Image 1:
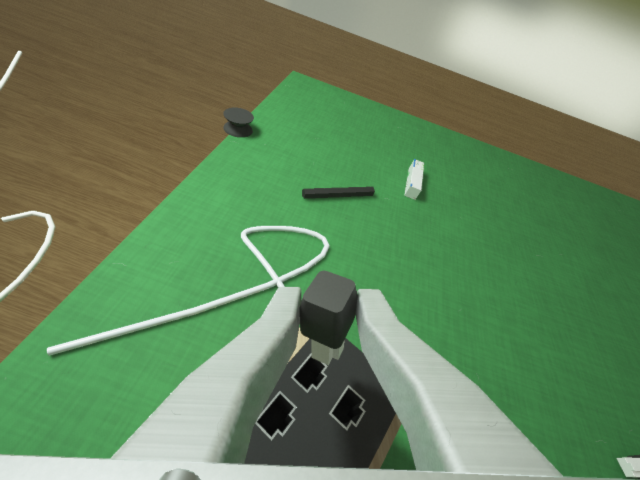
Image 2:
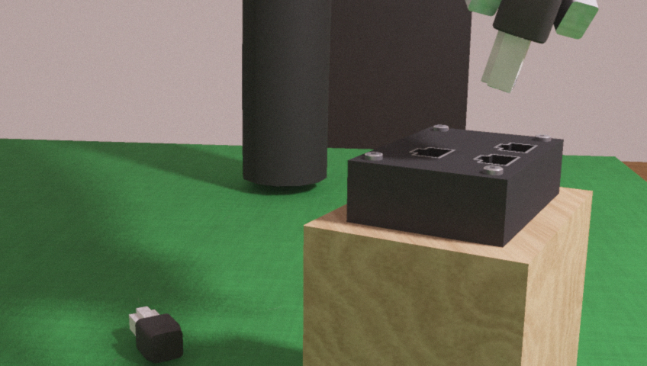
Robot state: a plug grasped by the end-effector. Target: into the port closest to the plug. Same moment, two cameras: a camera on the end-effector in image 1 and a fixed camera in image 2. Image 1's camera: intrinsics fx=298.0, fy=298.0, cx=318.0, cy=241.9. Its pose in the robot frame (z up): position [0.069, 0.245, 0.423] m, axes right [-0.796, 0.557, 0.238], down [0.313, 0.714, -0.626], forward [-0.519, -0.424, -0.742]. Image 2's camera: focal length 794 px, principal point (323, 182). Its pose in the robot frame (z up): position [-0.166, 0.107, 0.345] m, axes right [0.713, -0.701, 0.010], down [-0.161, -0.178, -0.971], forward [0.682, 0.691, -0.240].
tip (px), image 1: (326, 348)
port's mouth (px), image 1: (309, 371)
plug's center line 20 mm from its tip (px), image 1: (328, 314)
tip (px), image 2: (500, 86)
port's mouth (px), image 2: (498, 159)
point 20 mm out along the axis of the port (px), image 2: (503, 89)
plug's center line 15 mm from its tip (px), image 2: (519, 33)
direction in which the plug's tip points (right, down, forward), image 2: [-0.26, 0.90, 0.36]
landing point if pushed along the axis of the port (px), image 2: (496, 161)
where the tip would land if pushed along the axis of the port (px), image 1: (313, 366)
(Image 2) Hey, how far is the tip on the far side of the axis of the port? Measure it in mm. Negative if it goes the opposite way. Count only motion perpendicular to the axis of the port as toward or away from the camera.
-3
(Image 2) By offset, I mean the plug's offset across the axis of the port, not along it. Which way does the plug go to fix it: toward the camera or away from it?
Away from the camera, 3 mm.
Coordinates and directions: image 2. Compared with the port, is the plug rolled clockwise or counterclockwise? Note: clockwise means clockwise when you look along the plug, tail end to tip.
counterclockwise
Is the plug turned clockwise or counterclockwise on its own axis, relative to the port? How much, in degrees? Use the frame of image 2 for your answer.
10 deg counterclockwise
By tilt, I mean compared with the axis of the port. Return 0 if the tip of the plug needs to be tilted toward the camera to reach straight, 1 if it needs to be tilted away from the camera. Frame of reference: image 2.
0
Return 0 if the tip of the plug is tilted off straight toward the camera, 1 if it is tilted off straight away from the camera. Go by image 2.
1
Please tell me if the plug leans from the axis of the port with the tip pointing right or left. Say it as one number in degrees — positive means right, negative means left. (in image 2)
-16
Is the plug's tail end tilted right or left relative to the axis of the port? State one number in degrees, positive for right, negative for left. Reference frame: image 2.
16
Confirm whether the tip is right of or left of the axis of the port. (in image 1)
right
